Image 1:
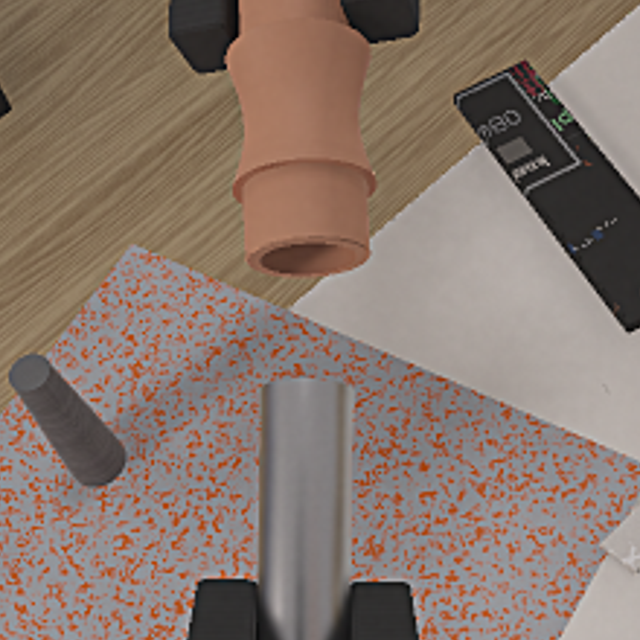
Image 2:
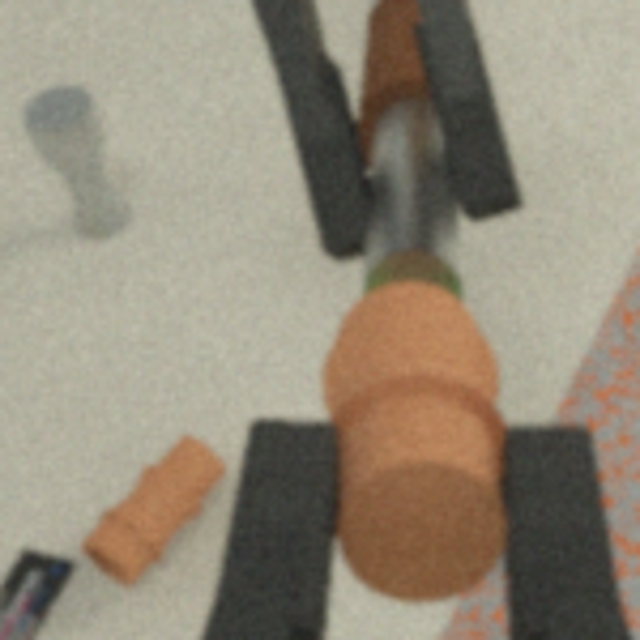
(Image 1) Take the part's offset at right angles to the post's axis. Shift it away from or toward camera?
Away
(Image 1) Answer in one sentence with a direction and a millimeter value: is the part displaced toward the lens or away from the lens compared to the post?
It is displaced 2 mm toward the lens.
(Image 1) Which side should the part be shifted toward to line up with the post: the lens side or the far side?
the far side
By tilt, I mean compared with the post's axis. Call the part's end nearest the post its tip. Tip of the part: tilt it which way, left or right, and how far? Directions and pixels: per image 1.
4° to the left
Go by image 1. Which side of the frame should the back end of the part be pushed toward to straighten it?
Right
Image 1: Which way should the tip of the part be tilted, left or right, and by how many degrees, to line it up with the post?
Left, 4 degrees
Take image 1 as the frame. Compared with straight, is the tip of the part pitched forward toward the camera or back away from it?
The tip is pitched back away from the camera.
